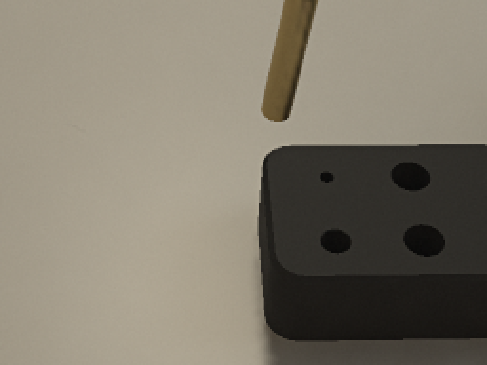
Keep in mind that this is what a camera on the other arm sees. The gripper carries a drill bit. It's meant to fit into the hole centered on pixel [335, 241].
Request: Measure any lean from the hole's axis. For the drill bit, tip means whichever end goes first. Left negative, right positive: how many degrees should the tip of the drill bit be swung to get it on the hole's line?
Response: 6°
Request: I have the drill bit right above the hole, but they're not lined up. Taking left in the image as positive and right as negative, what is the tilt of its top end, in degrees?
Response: -6°
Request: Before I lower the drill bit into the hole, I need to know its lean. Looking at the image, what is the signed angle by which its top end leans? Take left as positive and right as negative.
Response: -6°
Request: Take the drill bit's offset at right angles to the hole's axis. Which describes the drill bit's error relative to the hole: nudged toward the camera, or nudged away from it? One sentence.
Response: It's nudged away from the camera.
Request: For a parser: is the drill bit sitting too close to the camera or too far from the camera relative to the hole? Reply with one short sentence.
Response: It is too far from the camera.
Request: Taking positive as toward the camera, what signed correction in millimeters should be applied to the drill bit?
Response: +8 mm
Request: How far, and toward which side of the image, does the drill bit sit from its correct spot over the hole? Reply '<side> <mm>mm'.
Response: left 16mm
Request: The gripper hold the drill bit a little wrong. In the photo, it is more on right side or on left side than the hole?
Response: Left side
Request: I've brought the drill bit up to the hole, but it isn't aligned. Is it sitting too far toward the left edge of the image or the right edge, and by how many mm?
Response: The left edge, 16 mm
